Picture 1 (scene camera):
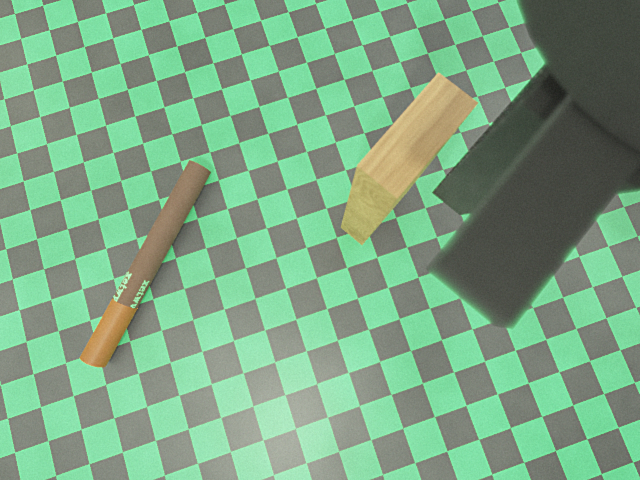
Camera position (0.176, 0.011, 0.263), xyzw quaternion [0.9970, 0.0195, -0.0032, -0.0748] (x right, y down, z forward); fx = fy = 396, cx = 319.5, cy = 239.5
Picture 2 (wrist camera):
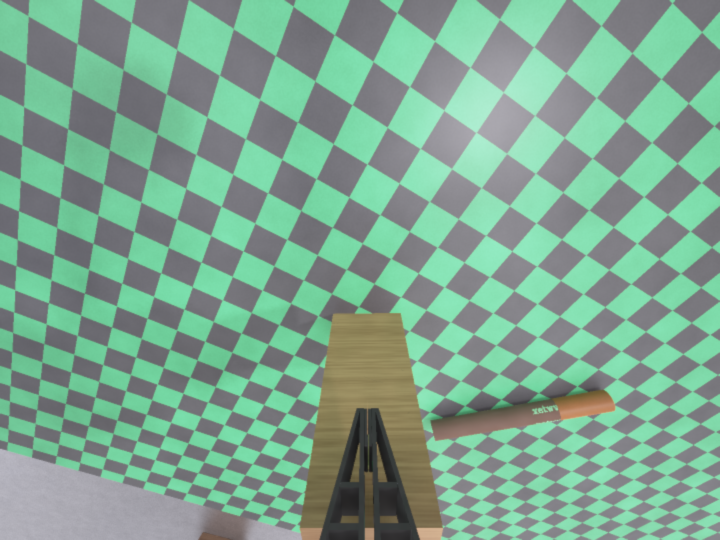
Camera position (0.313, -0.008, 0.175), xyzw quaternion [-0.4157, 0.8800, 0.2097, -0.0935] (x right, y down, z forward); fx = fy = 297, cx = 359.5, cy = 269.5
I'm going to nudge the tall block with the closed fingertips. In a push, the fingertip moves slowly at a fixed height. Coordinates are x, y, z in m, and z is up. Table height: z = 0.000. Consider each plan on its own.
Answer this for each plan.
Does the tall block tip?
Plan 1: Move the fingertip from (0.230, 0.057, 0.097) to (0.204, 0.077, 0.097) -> Yes.
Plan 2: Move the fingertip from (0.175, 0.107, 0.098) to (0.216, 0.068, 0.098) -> Yes.
